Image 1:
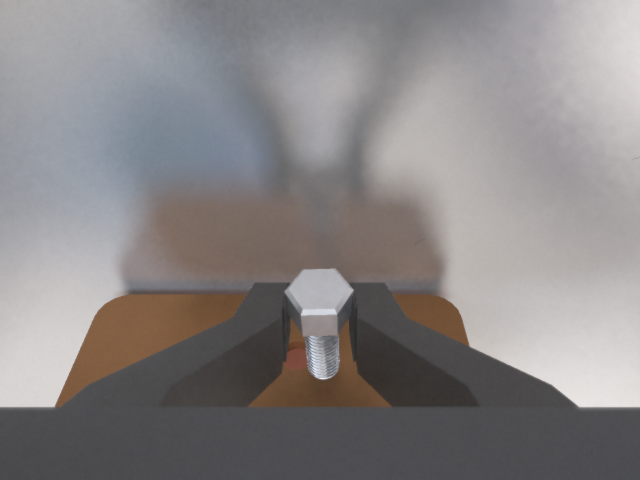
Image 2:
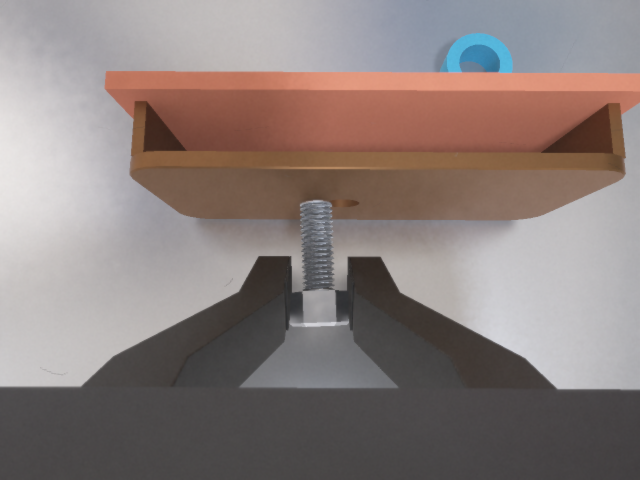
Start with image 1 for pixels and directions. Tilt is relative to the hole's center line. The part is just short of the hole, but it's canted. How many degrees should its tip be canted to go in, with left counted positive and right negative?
+2°
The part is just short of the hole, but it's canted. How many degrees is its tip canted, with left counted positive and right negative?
-2°
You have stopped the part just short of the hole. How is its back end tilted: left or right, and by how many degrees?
Left, 2°
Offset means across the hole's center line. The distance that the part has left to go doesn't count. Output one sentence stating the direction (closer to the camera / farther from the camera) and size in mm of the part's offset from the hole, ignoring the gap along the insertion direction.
The part is 4.9 mm closer to the camera.
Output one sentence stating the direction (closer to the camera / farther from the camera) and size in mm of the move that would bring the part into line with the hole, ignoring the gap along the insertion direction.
Move it 4.9 mm farther from the camera.
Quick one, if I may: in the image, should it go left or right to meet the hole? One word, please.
left
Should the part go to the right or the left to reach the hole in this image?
The left
